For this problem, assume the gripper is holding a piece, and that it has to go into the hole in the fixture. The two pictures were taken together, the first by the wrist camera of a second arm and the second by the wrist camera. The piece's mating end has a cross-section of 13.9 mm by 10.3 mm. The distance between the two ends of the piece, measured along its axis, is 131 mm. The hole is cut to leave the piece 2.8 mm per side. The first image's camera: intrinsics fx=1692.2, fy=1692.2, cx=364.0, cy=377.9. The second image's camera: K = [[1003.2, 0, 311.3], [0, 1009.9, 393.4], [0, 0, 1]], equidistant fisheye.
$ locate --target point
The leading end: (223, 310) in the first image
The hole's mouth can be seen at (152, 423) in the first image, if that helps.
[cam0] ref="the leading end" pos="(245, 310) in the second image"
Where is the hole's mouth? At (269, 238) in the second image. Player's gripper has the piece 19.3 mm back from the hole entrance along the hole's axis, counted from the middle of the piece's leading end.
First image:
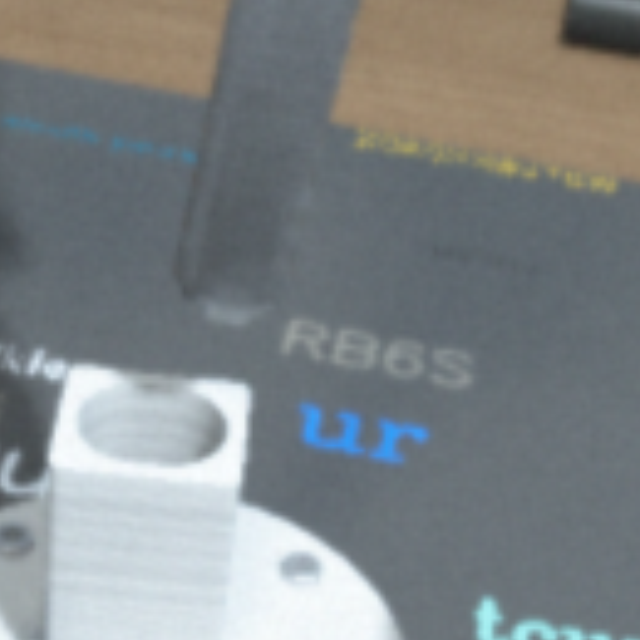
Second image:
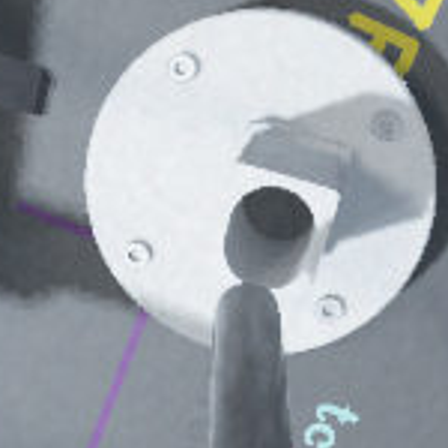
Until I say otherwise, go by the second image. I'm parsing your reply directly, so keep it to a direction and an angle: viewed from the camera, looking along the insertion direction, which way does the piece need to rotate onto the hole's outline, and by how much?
clockwise 7°
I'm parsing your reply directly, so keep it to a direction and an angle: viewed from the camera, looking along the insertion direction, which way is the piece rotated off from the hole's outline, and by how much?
counterclockwise 7°
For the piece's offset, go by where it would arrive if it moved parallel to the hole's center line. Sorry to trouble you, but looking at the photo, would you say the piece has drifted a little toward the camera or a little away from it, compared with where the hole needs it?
away
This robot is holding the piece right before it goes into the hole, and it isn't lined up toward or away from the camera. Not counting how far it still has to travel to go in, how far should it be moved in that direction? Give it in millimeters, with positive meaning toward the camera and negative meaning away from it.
+7 mm
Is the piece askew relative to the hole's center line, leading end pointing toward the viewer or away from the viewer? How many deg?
Toward, 6 degrees
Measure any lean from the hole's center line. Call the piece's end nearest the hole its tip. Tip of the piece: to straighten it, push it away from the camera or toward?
Away
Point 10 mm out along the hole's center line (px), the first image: (157, 362)
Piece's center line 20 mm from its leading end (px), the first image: (258, 159)
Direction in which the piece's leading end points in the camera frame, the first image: [-0.24, 0.84, 0.49]
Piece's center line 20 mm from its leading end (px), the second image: (247, 372)
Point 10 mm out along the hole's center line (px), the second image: (264, 253)
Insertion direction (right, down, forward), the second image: [0.04, -0.40, 0.92]
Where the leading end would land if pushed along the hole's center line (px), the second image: (256, 275)
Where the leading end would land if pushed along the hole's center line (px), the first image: (210, 431)
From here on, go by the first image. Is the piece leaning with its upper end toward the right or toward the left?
Its upper end is leaning toward the right.
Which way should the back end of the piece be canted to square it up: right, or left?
It should be canted left.
